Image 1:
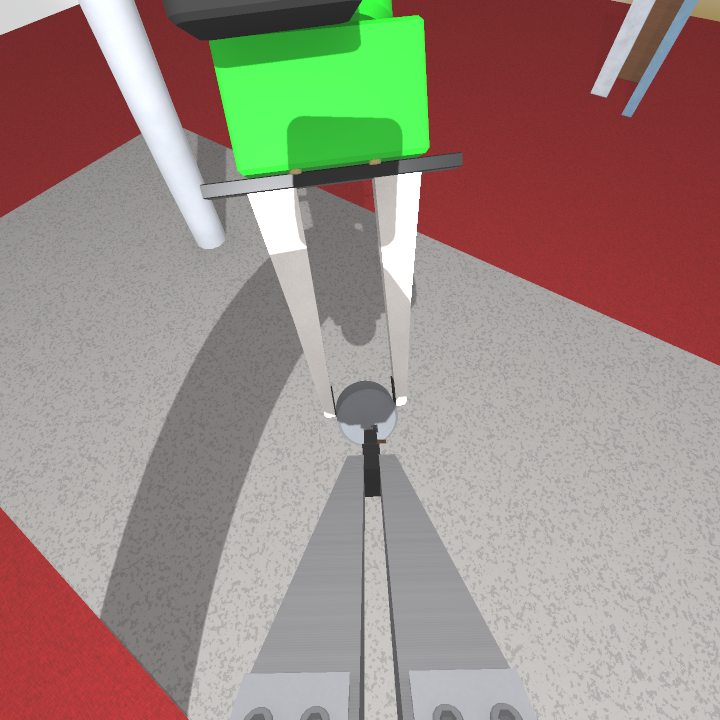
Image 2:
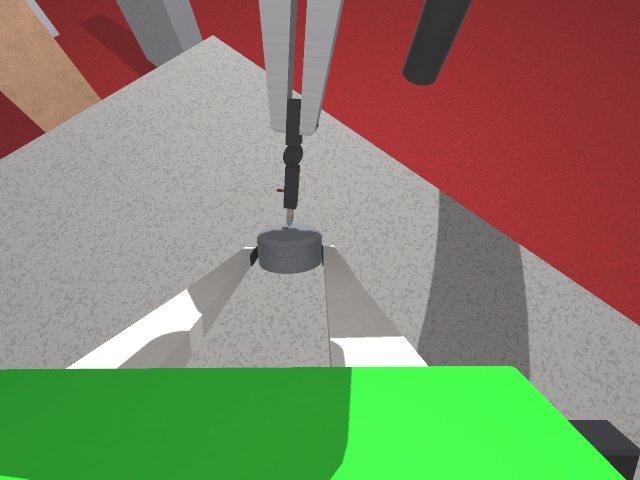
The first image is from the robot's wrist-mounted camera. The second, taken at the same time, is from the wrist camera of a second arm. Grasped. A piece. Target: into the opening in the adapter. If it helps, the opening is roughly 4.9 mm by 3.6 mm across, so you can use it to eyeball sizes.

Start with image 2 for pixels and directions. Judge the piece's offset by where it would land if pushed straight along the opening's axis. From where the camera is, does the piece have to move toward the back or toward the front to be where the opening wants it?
back
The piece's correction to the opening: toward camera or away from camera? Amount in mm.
Away from camera, 2 mm.
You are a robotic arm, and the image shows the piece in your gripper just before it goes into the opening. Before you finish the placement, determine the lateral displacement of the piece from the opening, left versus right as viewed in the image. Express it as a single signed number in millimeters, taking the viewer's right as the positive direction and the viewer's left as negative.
+2 mm
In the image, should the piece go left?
Yes
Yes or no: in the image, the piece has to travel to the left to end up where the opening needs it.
Yes
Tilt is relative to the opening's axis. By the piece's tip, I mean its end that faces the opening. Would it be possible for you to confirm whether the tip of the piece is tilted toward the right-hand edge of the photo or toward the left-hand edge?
It is tilted toward the left-hand edge.
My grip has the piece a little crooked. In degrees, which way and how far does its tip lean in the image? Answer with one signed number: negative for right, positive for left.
5°
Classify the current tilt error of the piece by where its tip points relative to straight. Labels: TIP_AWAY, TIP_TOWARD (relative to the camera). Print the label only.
TIP_AWAY
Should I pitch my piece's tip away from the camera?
No.
